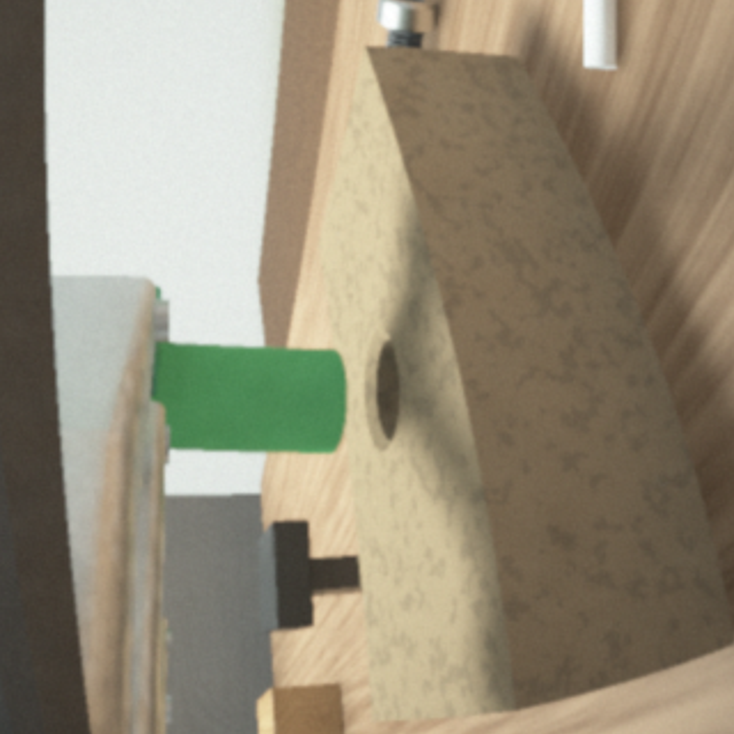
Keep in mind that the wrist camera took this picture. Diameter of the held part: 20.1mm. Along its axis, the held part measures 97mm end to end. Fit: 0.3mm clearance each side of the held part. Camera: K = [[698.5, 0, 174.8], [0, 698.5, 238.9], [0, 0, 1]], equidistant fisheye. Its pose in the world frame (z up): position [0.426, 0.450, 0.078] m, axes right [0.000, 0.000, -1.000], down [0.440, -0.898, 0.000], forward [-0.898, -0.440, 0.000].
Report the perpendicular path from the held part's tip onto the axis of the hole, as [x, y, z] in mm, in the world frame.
[-4.1, -1.1, 0.0]

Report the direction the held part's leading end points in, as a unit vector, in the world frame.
[-0.01, -0.07, -1.00]

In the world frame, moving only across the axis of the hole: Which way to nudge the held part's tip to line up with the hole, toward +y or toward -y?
-y

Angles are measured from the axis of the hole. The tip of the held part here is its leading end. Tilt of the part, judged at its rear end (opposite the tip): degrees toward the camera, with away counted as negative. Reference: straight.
3°

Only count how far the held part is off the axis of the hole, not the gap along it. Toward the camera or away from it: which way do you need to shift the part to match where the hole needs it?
Away

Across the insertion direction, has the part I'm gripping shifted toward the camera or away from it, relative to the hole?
It has shifted toward the camera.

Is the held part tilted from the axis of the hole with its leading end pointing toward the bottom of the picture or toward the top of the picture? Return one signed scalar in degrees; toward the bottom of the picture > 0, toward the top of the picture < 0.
3

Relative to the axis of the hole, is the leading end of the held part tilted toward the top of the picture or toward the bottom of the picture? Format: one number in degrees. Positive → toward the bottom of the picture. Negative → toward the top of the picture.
3

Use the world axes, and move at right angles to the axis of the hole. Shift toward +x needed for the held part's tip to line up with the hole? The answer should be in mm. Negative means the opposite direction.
-4.1

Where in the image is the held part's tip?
(332,401)

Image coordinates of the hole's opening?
(380,390)

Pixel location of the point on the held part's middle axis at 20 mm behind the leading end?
(228,398)

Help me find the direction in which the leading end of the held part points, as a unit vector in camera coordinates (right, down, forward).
[1.00, 0.06, 0.04]

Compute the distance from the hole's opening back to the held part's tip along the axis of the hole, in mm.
10.9

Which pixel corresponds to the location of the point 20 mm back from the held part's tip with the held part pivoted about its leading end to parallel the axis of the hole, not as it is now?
(228,403)

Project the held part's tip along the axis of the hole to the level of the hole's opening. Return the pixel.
(386,399)
